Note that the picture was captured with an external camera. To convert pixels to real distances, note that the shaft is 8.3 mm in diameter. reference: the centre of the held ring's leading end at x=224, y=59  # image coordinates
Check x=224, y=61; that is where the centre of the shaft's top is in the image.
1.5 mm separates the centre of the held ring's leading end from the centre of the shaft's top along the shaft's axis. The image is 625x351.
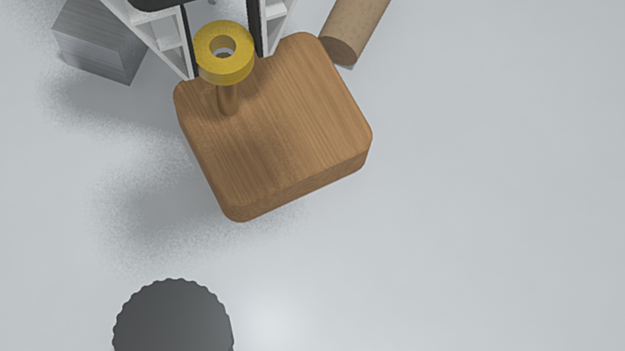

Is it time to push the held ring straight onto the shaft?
Yes. It's lined up and straight, so push it straight on.

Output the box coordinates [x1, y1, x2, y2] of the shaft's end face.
[213, 52, 234, 70]

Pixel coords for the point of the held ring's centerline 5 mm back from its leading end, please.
x=223, y=51

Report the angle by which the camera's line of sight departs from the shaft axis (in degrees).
30°

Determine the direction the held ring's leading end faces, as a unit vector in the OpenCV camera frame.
[-0.02, 0.34, 0.94]

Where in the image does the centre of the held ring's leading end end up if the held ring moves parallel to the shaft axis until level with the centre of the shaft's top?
x=224, y=61
